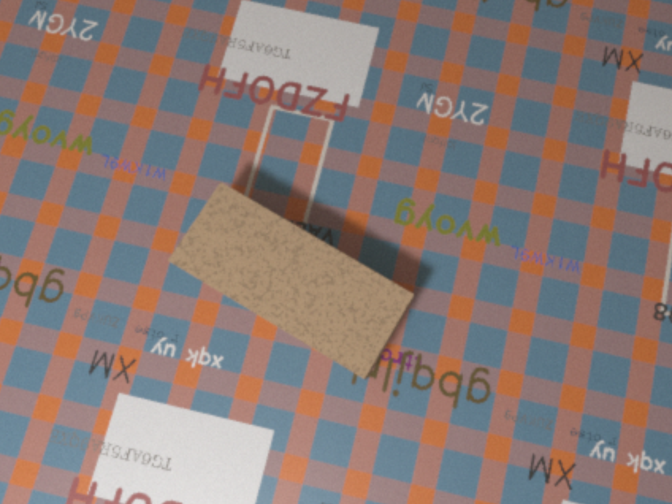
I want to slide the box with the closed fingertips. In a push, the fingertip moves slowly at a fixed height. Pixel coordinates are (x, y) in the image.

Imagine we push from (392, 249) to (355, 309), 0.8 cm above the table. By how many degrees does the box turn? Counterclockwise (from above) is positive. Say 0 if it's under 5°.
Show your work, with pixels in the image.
In the image, it goes mostly down.
The center of mass is at (294, 281).
The push's line passes right of the center of mass.
Pushing down, right of the center of mass, turns it clockwise.
Answer: -24
